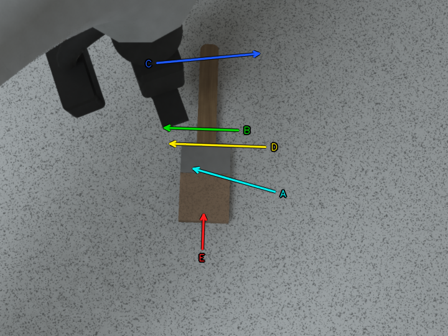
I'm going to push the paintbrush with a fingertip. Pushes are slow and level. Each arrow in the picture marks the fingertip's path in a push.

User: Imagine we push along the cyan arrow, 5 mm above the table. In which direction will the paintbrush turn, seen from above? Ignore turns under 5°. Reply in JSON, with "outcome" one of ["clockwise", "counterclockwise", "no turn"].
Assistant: {"outcome": "clockwise"}
